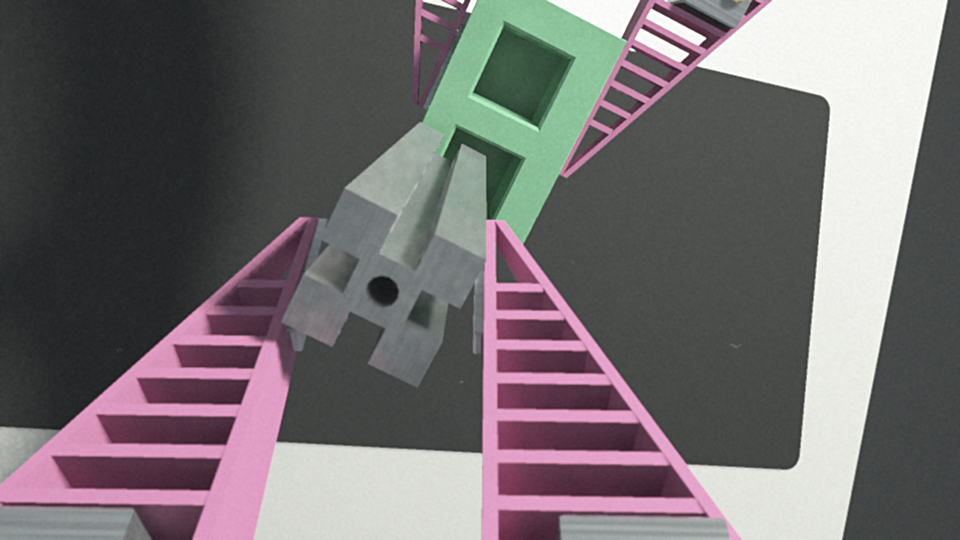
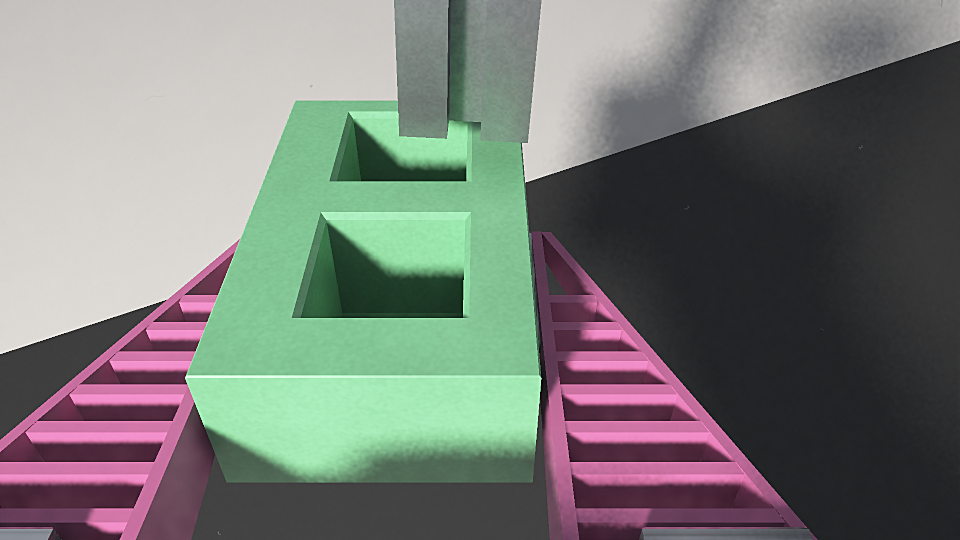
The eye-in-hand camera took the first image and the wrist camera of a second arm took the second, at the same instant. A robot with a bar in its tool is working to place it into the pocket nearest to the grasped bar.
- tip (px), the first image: x=436, y=171
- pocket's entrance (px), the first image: x=473, y=176
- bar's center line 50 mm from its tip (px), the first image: x=421, y=205
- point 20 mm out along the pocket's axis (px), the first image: x=475, y=189
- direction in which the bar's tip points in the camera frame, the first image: [0.01, -0.27, 0.96]
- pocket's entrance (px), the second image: x=405, y=144
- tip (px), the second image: x=466, y=107
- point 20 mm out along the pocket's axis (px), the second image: x=396, y=28
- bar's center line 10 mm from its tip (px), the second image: x=468, y=50
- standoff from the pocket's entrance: 6 mm
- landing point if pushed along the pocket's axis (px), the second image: x=466, y=137
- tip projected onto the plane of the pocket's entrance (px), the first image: x=437, y=168

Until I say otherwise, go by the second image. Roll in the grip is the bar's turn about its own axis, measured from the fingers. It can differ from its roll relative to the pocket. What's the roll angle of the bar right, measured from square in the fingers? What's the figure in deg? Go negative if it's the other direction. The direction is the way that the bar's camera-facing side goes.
-27

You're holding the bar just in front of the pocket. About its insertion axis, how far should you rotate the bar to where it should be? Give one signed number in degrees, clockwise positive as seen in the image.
-2°

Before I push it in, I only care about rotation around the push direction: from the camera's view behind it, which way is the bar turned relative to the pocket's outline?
Clockwise

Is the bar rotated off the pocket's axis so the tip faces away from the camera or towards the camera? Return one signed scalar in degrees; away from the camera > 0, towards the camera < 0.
1

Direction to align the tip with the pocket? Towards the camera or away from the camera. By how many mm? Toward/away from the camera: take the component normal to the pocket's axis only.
towards, 2 mm

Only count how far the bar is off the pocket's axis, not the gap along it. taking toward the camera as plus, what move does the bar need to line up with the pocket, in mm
+2 mm

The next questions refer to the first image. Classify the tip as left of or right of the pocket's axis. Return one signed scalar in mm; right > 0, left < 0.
-10

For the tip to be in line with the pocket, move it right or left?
right
